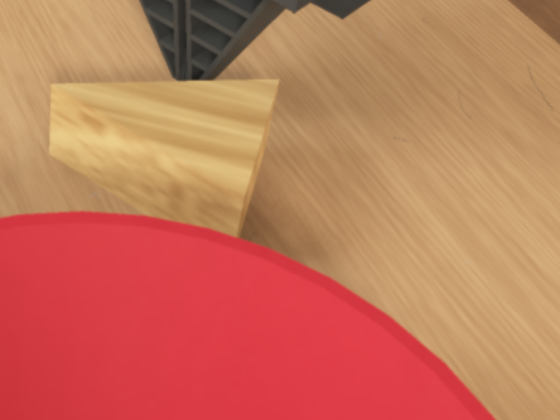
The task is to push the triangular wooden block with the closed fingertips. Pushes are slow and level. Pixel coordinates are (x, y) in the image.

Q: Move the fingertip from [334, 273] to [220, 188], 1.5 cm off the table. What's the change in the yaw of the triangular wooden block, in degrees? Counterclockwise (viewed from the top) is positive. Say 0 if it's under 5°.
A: -27
